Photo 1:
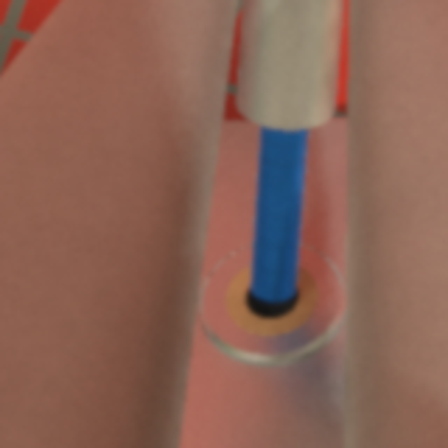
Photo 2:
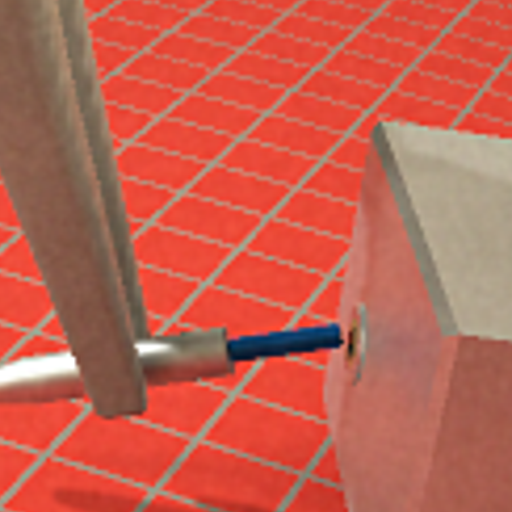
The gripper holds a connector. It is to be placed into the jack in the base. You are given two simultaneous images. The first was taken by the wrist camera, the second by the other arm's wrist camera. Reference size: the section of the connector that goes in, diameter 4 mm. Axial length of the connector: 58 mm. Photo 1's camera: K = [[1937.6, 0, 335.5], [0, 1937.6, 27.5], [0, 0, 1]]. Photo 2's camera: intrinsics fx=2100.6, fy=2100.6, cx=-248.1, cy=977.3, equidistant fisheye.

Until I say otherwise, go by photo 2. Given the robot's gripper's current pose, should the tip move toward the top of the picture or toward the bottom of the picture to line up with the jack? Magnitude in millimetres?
Down, 1.0 mm
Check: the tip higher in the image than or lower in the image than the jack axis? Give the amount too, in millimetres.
Higher, 1.0 mm
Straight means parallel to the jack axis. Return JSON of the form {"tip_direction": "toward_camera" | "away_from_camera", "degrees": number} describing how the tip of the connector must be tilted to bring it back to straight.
{"tip_direction": "away_from_camera", "degrees": 16}
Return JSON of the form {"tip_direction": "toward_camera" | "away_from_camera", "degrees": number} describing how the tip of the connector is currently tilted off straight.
{"tip_direction": "toward_camera", "degrees": 16}
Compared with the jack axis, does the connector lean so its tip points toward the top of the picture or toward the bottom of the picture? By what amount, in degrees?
Up, 15°
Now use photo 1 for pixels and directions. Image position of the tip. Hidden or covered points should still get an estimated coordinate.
(272, 293)
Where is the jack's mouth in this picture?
(272, 297)
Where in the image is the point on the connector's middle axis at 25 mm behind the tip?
(291, 27)
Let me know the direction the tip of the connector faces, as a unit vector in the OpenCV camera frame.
[-0.07, 0.90, 0.43]
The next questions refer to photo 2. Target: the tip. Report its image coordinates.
(341, 335)
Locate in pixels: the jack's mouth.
(352, 343)
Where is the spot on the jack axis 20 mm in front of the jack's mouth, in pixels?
(226, 328)
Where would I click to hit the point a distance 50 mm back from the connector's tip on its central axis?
(34, 380)
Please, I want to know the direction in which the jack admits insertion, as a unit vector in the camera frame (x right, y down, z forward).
[0.99, 0.09, -0.07]
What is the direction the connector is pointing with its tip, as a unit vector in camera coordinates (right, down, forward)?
[0.91, -0.07, -0.40]
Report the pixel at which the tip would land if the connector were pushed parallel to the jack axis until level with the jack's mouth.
(353, 336)
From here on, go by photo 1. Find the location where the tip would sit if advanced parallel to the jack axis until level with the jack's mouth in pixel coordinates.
(275, 306)
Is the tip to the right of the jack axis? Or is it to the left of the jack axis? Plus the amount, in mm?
Right, 0.1 mm
